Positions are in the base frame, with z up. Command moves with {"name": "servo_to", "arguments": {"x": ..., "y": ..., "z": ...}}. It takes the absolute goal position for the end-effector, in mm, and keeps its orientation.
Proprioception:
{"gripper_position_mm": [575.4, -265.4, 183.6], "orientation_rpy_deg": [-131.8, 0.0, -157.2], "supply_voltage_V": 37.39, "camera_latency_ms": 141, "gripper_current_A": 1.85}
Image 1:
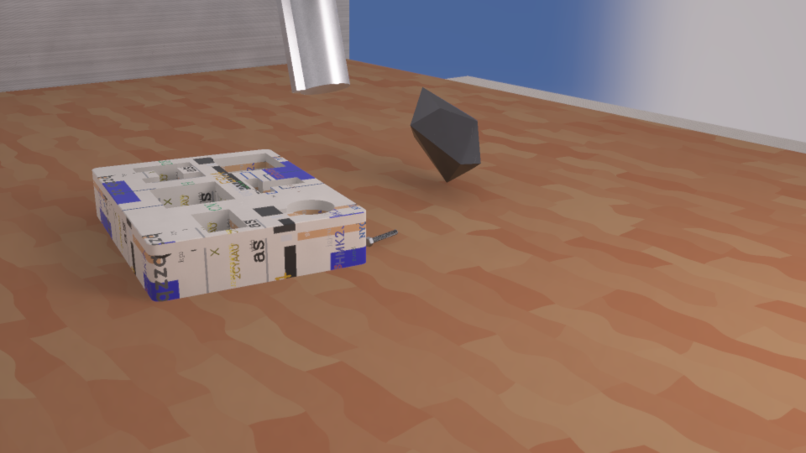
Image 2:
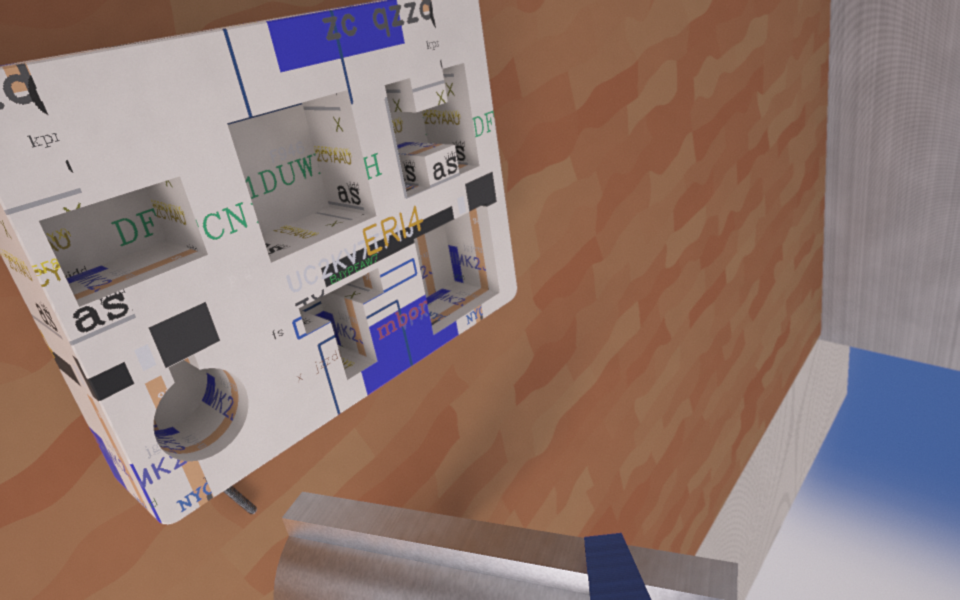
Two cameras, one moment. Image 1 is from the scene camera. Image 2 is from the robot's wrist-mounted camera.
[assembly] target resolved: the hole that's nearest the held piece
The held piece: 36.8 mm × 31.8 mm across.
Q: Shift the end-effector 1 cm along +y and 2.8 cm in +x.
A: {"name": "servo_to", "arguments": {"x": 603.4, "y": -255.4, "z": 183.6}}
